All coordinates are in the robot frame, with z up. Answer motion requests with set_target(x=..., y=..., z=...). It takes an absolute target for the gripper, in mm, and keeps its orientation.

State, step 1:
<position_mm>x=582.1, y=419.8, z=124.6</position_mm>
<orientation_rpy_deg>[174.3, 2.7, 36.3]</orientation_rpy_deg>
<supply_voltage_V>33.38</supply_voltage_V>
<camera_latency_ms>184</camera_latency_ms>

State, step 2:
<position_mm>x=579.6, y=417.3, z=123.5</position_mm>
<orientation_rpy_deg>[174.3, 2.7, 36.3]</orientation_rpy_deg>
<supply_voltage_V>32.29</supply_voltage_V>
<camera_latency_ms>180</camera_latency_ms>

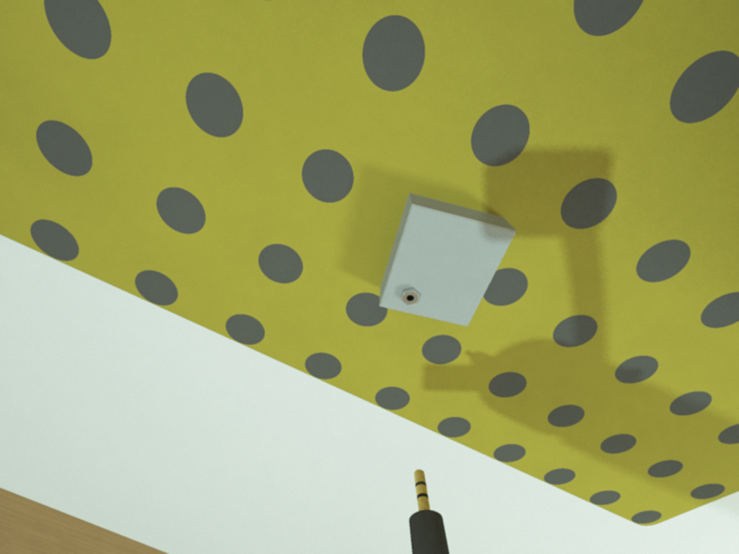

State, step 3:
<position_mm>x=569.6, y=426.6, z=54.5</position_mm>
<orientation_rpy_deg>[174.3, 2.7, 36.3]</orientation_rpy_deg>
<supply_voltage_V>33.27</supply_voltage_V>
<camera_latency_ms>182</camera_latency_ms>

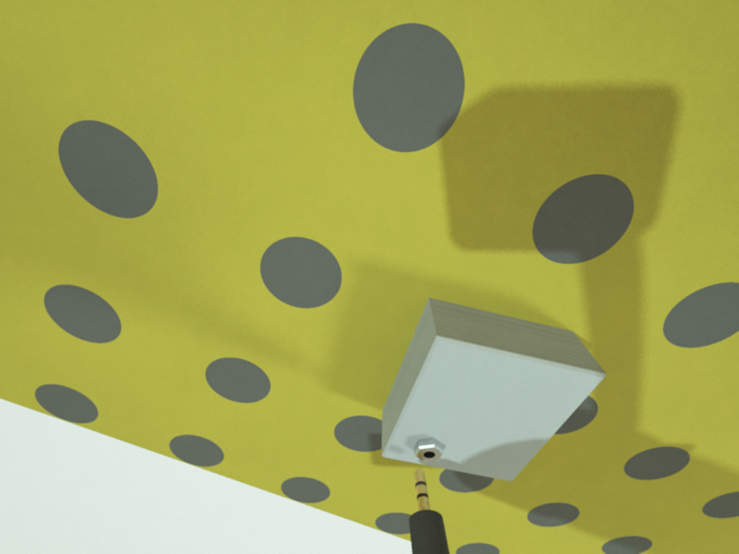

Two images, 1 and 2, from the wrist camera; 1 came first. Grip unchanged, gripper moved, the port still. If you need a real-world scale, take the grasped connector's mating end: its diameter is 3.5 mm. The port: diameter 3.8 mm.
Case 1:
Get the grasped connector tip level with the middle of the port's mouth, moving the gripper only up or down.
set_target(x=569.6, y=426.6, z=52.8)
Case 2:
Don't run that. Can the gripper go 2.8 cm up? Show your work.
Now at x=569.6, y=426.6, z=54.5
Move by x=0.0, y=0.0, z=28.0
x: 569.6 + 0.0 = 569.6
y: 426.6 + 0.0 = 426.6
z: 54.5 + 28.0 = 82.5
Answer: set_target(x=569.6, y=426.6, z=82.5)
